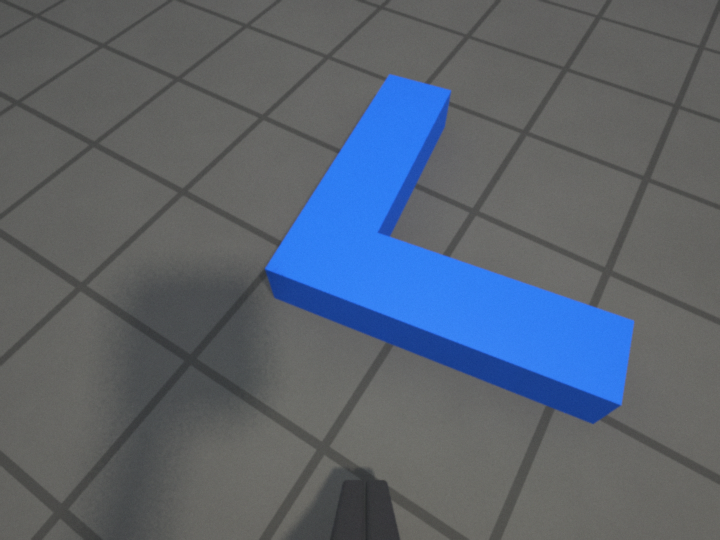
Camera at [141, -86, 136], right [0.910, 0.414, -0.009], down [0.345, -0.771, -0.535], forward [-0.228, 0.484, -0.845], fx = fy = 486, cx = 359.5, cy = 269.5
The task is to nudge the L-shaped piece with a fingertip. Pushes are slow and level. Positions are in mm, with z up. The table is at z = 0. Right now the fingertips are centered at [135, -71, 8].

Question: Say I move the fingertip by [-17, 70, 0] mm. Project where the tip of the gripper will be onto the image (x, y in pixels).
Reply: [407, 252]

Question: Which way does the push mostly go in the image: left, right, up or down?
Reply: up

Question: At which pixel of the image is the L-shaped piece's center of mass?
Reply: [412, 239]

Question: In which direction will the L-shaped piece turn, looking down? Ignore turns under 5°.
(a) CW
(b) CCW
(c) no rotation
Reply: c

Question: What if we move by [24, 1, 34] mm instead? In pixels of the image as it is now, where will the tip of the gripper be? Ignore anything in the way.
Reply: [493, 526]

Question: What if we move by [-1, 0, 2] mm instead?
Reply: [359, 491]

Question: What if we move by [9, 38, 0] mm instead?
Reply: [450, 374]

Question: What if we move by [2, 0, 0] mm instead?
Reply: [370, 498]

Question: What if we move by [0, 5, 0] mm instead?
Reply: [373, 474]
